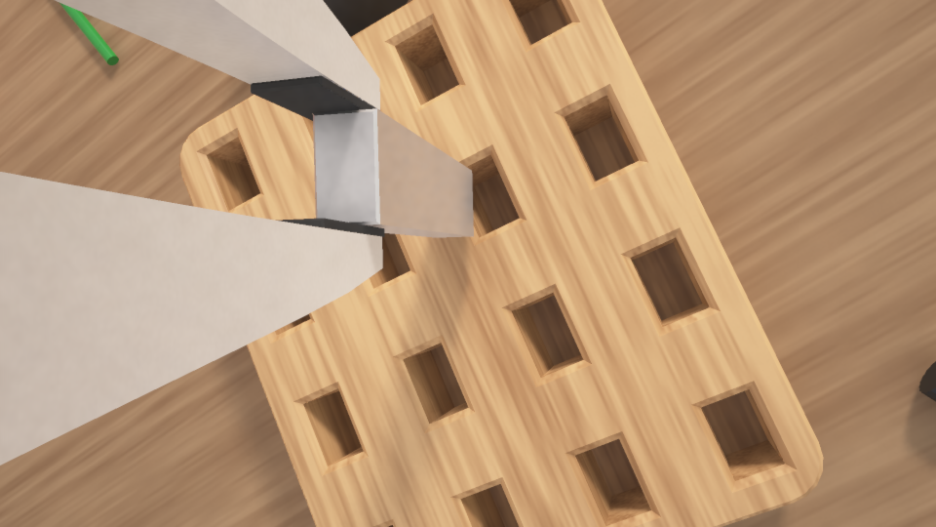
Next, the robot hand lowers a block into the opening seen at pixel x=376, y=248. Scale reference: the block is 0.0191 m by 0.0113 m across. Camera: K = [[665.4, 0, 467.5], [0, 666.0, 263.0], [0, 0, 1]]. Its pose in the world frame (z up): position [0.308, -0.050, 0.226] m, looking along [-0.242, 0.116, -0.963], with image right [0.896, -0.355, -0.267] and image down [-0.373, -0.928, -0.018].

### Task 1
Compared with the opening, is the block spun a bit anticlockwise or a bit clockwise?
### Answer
clockwise
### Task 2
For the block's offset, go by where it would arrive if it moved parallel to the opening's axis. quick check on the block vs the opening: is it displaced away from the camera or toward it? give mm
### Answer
toward the camera, 25.1 mm
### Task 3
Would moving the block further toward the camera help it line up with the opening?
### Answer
No
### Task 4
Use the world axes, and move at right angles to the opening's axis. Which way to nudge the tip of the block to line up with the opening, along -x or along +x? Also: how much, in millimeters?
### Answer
30.8 mm -x
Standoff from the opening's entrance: 8.8 mm
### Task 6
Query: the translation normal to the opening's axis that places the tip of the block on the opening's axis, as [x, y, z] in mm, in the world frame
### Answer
[-30.8, -1.0, 0.0]
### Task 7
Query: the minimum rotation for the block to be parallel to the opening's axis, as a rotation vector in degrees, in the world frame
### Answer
[-4, -3, 0]
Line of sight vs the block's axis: 13°
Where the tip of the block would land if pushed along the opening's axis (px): (462, 207)
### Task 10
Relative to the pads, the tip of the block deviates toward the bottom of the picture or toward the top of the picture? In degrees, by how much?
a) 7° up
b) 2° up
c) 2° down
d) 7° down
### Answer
b
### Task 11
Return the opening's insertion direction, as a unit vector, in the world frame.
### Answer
[0.00, 0.00, -1.00]
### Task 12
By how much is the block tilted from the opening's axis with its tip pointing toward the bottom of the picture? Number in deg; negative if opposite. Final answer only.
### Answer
-1
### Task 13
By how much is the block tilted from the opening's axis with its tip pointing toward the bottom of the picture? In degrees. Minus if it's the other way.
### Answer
-1
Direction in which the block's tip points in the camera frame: [0.19, -0.02, 0.98]
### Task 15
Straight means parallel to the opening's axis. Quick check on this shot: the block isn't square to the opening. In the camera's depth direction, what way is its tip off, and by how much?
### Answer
Away from the camera, 5°
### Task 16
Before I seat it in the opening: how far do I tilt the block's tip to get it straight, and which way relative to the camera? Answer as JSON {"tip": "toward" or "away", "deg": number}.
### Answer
{"tip": "toward", "deg": 5}
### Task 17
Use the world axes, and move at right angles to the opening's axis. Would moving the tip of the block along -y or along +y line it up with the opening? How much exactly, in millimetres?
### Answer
1.0 mm -y
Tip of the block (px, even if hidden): (454, 204)
